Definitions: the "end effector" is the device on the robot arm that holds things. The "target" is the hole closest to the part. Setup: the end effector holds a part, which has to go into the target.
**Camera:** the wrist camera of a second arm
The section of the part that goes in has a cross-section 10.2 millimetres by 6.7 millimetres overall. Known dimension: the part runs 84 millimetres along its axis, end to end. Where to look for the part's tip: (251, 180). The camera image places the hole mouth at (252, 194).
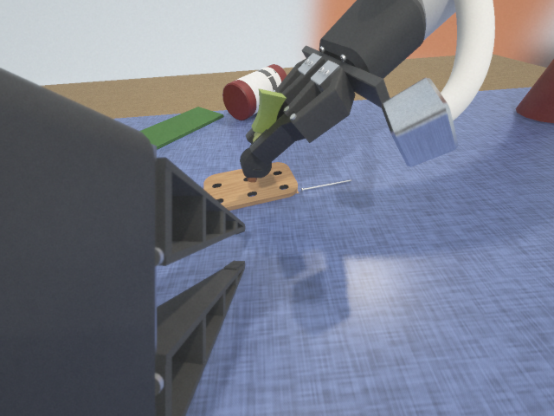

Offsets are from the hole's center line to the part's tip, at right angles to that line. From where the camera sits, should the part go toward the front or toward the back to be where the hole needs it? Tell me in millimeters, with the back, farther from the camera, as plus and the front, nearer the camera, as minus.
+7.4 mm
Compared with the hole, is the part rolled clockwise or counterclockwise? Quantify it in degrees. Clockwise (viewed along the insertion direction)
Hard to tell from this view: probably between 23 deg clockwise and 17 deg counterclockwise. I'd look again from closer, or from another side.
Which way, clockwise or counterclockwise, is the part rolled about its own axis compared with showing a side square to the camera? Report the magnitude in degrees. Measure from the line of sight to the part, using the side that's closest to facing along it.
Can't tell exactly from this view: probably between 10 deg clockwise and 29 deg counterclockwise. A closer look or another angle would help.
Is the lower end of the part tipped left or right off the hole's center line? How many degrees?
Left, 19 deg
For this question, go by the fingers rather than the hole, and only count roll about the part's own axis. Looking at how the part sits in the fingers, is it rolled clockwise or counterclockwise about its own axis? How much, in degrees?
Can't tell exactly from this view: probably between 5 deg clockwise and 35 deg counterclockwise. I'd look again from closer, or from another side.
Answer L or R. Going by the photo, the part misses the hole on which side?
R
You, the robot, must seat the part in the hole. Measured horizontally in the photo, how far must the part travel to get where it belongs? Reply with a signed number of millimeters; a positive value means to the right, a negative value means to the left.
-2.2 mm
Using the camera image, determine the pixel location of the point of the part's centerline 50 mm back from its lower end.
(262, 135)
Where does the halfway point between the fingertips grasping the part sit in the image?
(256, 150)
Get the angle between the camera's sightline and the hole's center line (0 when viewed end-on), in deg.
48 deg
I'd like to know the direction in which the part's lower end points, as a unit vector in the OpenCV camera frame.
[-0.27, 0.70, 0.66]
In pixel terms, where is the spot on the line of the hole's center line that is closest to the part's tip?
(248, 176)
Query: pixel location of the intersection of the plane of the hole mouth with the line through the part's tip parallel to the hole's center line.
(254, 198)
